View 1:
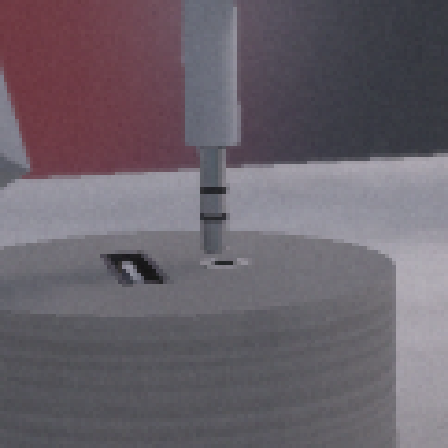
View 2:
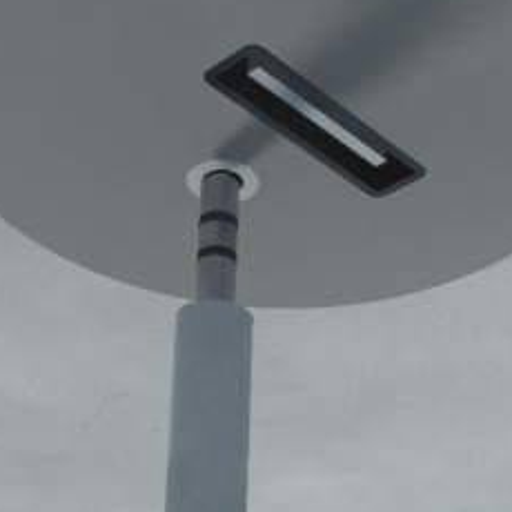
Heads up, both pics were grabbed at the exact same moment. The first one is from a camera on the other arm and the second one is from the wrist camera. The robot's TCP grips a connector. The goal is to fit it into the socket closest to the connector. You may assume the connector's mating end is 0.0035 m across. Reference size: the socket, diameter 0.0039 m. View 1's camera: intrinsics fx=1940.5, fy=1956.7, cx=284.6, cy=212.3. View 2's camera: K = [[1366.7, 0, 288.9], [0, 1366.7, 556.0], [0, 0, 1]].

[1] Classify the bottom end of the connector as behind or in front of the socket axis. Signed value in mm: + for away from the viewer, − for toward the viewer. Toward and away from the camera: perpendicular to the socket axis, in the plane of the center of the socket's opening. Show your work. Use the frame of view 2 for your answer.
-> View 2: tip at [220, 181], socket at [222, 181]
View 1: tip at [214, 252], socket at [224, 262]
Let g be the gap along the axis, d the offset away from view 2's camera, and s the offset to the right in view 2
s ≈ -0.2 mm
In view 2 it looks 0.0 mm out along the axis: 0.82 g + 0.58 d = 0.0
In view 1 it looks -1.3 mm across the axis (right is positive): 0.6 d - 0.8 s = -1.3
Solving: g = 1.7 mm, d = -2.4 mm
Answer: -2.4
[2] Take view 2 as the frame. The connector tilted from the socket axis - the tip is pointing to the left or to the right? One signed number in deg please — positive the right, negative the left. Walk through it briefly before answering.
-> Tip at [220, 181]
30 mm back along its center line: [206, 490]
If it were straight, that would be at [207, 490]
The difference has a component of 0.3 px to the left
At about 12.17 px/mm, that's 0.3 / 12.17 = 0.0 mm
Its back end leans asin(0.0 / 30) = 0° that way
Answer: 0
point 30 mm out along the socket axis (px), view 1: [219, 30]
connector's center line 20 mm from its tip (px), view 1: [211, 96]
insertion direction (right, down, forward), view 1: [0.02, 0.99, 0.15]
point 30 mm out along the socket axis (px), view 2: [210, 482]
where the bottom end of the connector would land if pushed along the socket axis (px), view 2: [221, 165]
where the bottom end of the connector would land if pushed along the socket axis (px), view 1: [215, 265]
